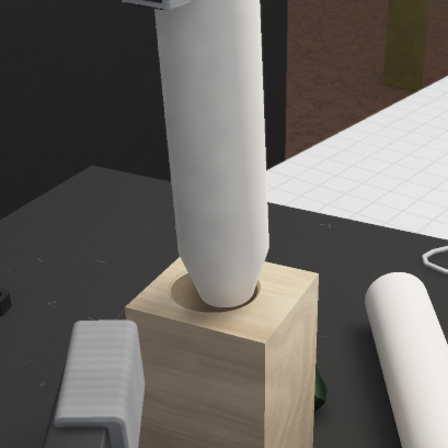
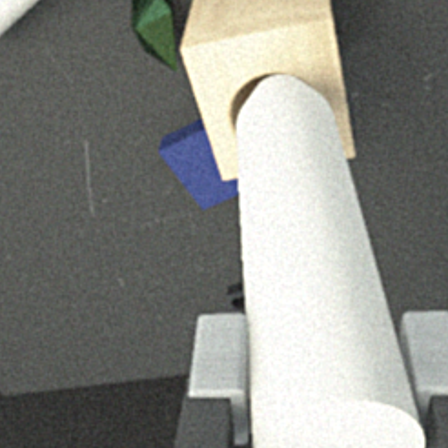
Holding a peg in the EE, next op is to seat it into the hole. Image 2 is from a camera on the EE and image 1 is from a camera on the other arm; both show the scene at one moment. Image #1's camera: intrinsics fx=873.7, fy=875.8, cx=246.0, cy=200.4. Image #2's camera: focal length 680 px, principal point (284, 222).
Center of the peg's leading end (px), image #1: (226, 291)
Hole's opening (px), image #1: (214, 287)
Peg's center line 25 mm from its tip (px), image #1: (222, 229)
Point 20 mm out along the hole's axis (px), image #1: (213, 237)
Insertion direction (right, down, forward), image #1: [0.01, 0.90, 0.43]
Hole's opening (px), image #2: (275, 116)
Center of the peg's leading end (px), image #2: (281, 100)
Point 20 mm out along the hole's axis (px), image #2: (275, 148)
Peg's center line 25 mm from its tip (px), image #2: (287, 139)
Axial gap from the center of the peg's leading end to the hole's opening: 1.8 mm
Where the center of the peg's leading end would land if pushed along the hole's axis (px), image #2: (281, 97)
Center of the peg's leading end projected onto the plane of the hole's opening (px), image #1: (226, 296)

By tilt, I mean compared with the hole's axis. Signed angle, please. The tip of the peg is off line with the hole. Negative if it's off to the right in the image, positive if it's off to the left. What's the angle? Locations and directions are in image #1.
-2°

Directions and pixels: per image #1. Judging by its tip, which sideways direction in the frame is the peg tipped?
Right

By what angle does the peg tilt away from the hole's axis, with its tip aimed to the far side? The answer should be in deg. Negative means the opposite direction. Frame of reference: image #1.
4

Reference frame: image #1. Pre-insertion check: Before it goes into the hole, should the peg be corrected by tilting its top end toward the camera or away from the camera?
Its top end should be tilted 4° away from the camera.

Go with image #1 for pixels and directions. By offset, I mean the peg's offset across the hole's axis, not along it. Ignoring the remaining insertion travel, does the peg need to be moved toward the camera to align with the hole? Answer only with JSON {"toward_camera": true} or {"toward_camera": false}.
{"toward_camera": false}

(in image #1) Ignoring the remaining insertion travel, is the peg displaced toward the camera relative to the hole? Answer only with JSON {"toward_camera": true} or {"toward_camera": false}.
{"toward_camera": true}

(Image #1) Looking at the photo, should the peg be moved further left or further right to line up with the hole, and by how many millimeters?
Further left, 4.3 mm

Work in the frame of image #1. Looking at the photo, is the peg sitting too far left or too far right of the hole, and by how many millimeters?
Too far right, 4.3 mm
